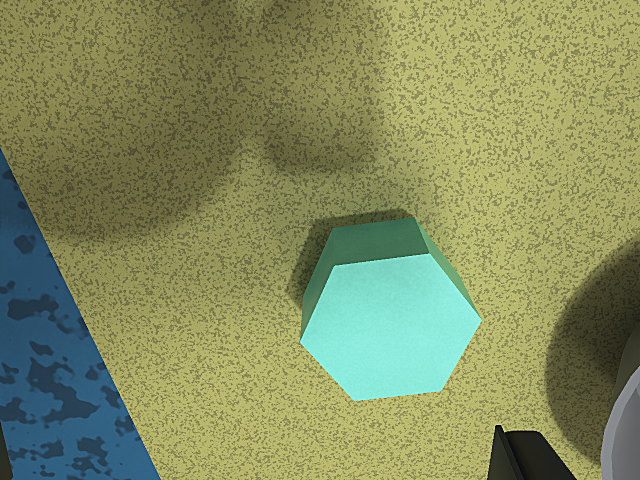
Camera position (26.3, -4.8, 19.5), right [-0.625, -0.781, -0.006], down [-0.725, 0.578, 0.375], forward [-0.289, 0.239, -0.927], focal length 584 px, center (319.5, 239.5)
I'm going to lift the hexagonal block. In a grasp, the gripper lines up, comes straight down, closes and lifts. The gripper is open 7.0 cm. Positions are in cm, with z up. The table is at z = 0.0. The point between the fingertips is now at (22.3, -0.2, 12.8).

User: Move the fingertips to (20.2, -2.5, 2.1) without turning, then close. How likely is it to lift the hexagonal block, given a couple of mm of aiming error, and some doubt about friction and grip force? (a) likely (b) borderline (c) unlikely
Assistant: c
